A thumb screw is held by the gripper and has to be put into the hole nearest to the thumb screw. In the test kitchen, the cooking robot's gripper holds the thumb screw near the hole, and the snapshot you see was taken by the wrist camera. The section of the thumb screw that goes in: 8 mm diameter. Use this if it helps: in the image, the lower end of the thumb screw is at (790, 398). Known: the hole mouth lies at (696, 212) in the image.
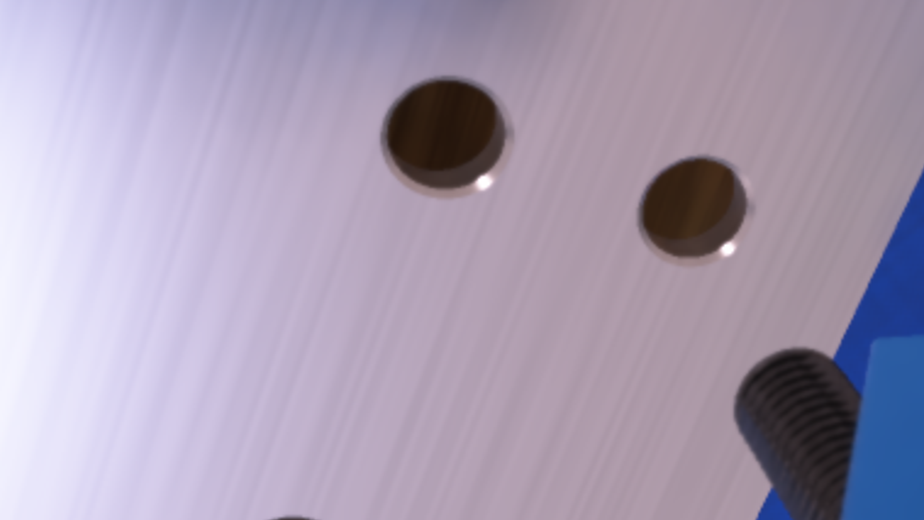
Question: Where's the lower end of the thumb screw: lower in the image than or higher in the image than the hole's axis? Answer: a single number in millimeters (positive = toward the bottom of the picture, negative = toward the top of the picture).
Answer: -5.8
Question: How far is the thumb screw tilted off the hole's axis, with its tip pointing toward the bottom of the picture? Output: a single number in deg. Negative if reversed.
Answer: 3
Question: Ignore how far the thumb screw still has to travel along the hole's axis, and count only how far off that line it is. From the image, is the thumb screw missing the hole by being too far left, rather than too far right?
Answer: Yes
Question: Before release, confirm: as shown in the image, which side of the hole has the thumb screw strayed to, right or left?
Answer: Left
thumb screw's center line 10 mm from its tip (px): (839, 474)
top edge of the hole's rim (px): (692, 162)
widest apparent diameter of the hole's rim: 108 px
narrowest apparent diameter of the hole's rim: 95 px
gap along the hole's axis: 38.8 mm
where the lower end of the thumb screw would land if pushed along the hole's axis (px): (636, 157)
